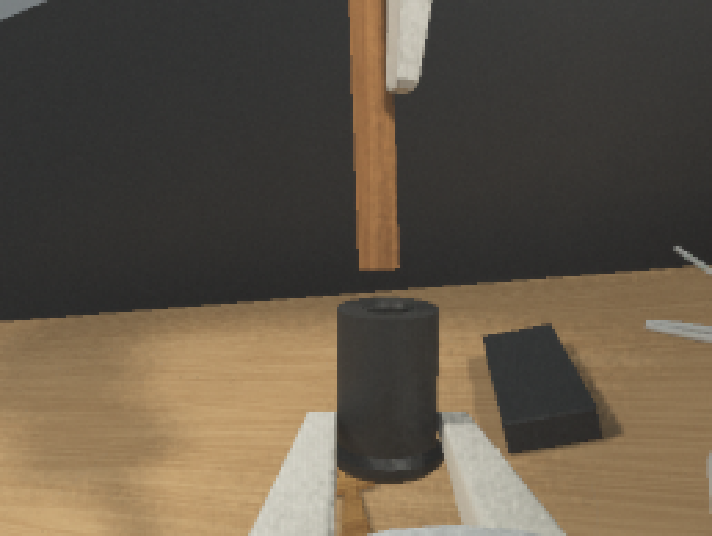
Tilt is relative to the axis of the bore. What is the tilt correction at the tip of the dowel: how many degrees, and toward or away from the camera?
8° away from the camera
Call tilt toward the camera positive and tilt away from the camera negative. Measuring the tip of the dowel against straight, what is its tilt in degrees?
+8°
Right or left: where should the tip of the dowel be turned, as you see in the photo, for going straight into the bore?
left
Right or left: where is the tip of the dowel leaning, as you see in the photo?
right
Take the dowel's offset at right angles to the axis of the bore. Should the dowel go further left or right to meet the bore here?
right
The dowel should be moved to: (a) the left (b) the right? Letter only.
b
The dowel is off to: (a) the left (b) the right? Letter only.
a
